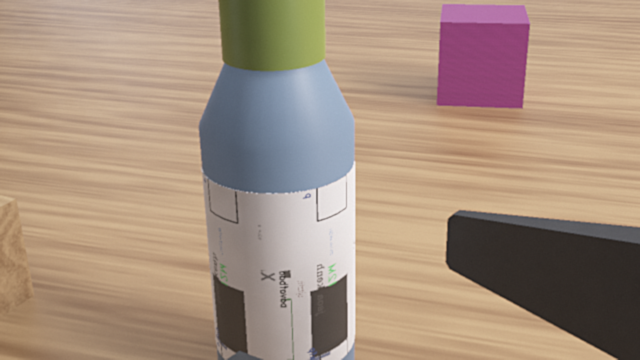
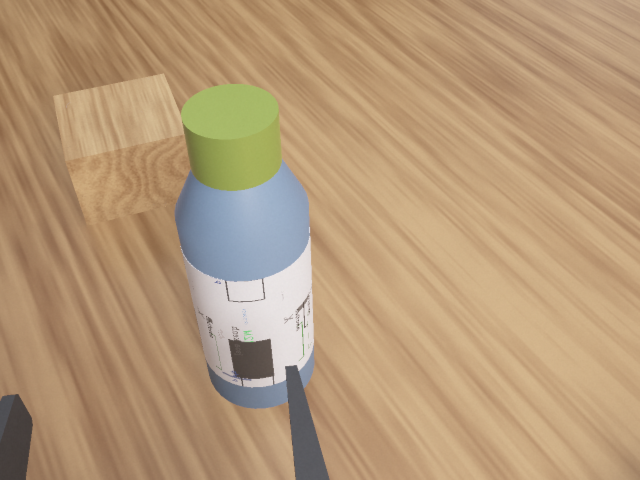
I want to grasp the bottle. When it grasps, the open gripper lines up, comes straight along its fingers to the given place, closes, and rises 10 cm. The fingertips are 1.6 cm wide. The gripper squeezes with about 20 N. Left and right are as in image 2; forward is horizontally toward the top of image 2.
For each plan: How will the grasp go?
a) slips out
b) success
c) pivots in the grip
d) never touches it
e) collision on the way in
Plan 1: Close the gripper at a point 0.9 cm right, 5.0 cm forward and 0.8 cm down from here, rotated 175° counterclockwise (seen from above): e
